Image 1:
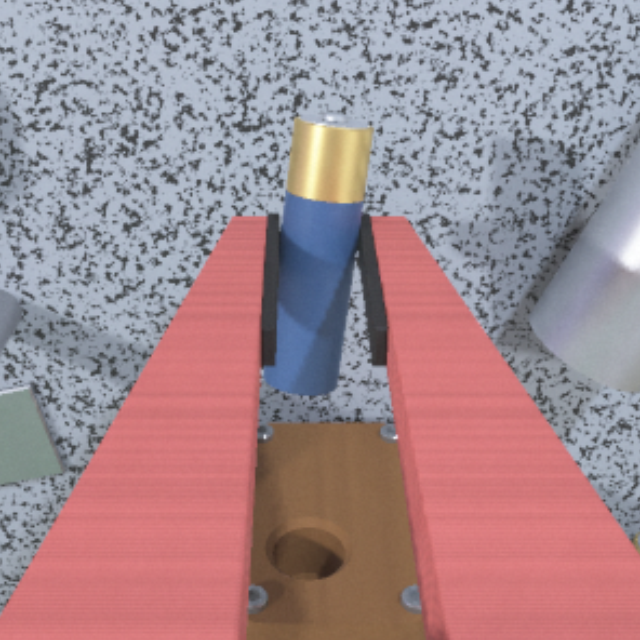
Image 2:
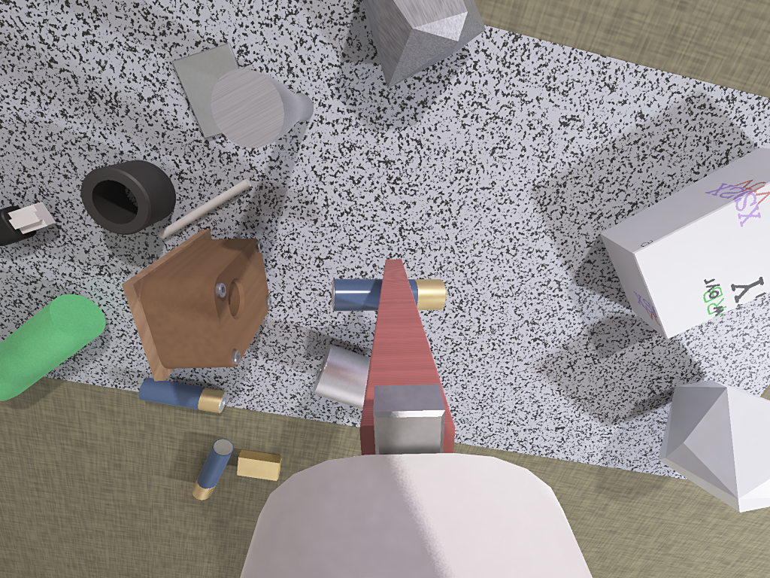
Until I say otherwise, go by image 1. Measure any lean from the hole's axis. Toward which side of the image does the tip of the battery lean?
Left
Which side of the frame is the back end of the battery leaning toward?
Right
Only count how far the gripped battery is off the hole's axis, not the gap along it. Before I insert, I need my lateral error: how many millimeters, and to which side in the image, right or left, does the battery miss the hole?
2.0 mm, left
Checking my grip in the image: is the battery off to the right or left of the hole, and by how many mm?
Left, 2.0 mm
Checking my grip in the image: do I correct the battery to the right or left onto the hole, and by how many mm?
Right, 2.0 mm
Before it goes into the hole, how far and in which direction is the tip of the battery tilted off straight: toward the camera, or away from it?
12° toward the camera
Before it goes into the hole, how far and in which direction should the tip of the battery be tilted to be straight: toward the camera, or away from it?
12° away from the camera
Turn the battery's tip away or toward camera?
away
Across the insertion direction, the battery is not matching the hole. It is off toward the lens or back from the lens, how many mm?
Toward the lens, 2.9 mm.
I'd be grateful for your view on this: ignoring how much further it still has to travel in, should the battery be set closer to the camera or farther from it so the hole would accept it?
farther
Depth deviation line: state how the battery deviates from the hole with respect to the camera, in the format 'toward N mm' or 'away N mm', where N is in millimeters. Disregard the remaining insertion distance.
toward 2.9 mm
